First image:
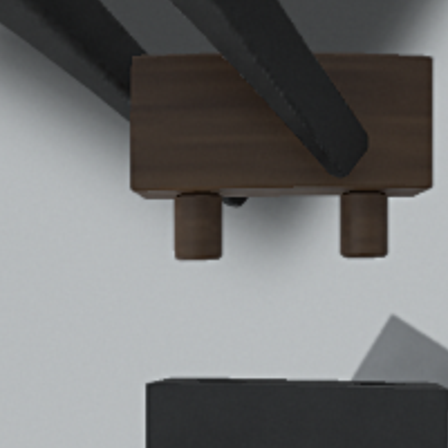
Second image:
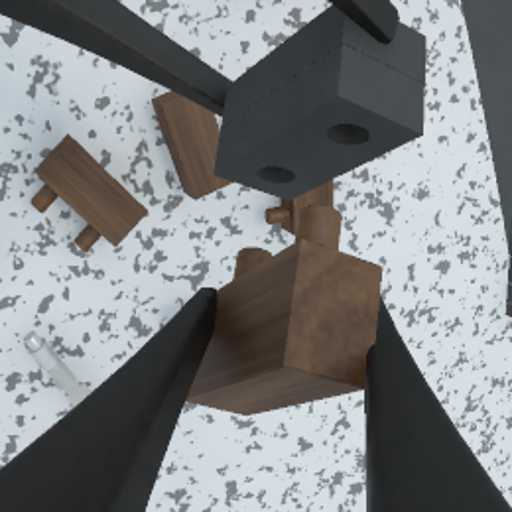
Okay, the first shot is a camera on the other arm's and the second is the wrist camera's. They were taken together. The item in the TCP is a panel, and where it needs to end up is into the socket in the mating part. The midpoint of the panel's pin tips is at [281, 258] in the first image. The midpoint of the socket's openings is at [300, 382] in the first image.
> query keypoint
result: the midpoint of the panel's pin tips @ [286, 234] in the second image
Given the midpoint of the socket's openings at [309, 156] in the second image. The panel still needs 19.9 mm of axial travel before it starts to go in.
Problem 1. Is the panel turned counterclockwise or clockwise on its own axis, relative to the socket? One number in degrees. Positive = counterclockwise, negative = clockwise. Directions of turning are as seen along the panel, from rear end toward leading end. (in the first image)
+5.4
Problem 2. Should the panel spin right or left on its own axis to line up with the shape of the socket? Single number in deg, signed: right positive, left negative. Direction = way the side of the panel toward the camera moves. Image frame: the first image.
-5.4
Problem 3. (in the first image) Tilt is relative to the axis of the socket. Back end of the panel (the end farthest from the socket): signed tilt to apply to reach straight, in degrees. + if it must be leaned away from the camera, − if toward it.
4.5°
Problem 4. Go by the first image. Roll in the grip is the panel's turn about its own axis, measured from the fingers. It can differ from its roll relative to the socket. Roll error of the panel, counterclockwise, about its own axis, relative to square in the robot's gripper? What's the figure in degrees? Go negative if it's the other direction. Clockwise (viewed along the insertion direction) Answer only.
-31.8
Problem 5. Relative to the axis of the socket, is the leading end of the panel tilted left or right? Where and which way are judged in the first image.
right
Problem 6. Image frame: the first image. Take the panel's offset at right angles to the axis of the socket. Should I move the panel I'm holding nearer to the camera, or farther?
I should move it farther.
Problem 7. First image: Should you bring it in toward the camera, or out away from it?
Out away from it
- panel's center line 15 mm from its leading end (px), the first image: [281, 164]
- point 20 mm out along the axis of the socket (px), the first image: [303, 261]
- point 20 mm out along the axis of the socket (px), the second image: [301, 246]
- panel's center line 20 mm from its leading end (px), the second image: [271, 333]
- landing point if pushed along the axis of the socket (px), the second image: [296, 142]
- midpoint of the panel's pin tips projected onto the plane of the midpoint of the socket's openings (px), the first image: [278, 383]
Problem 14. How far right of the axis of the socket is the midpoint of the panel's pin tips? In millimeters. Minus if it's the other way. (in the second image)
-3
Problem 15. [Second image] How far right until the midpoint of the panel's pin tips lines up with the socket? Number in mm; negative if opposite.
+3
